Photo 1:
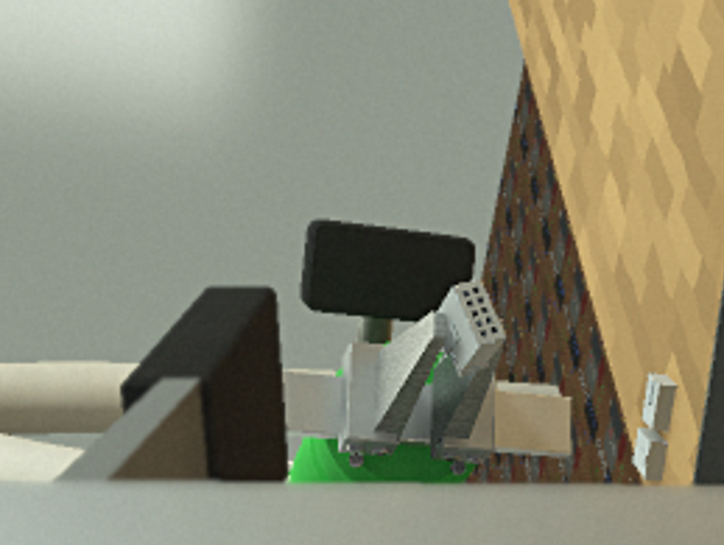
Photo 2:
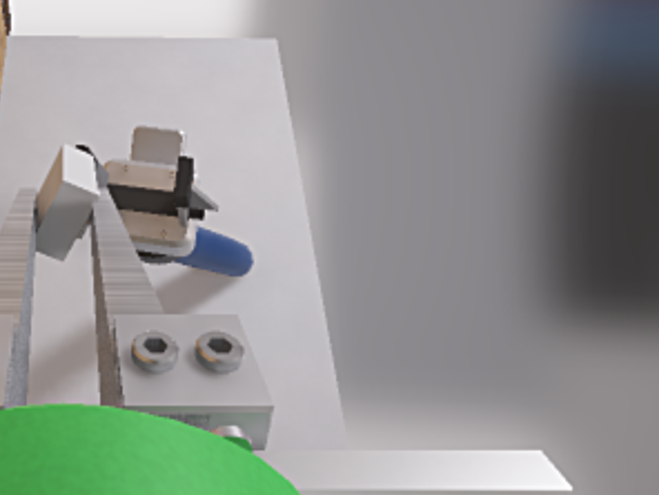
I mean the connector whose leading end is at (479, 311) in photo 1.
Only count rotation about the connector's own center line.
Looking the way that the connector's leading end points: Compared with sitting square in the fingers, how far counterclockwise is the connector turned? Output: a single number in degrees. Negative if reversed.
-25
